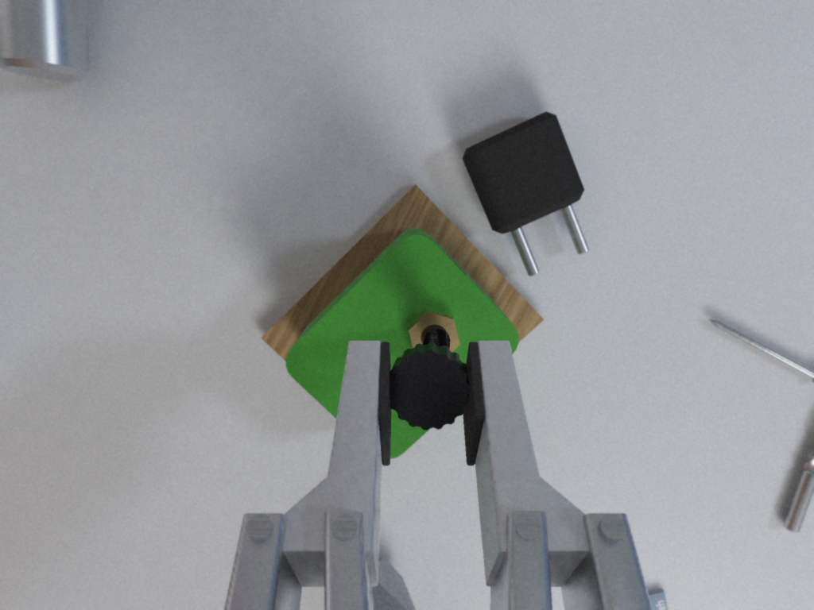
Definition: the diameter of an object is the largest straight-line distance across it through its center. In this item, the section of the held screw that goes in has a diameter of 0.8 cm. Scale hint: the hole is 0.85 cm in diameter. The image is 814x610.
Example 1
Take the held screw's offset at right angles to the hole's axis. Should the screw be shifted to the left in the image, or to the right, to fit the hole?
It should be shifted to the left.
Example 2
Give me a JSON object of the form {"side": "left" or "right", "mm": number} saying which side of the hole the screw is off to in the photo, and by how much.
{"side": "right", "mm": 0.8}
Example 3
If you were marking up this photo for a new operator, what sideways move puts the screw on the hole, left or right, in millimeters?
Left, 0.8 mm
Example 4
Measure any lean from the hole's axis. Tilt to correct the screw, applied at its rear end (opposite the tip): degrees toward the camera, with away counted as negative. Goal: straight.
-2°
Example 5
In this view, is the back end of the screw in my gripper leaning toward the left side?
Yes
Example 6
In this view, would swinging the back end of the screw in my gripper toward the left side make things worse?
Yes
